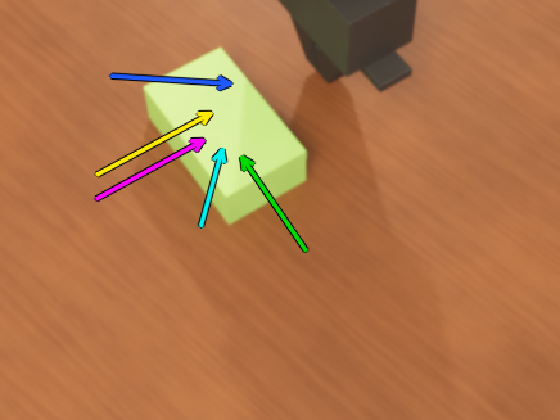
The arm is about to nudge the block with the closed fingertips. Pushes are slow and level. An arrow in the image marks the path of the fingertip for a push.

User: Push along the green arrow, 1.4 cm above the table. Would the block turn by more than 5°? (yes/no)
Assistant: no
